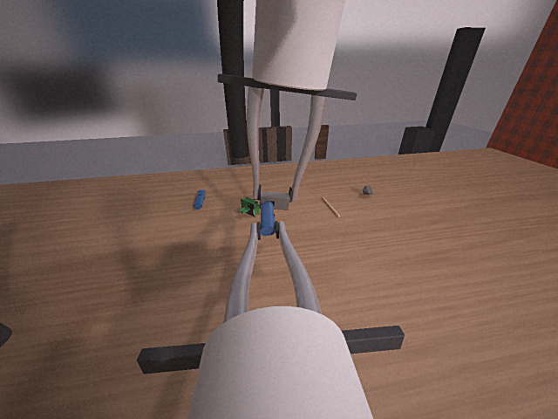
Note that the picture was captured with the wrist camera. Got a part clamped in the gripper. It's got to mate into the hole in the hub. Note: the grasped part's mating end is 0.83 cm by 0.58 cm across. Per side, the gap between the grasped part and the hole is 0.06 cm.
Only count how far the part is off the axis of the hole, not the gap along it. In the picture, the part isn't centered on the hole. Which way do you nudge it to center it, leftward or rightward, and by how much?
Rightward, 3.9 mm
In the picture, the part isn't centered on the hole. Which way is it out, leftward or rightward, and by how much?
Leftward, 3.9 mm
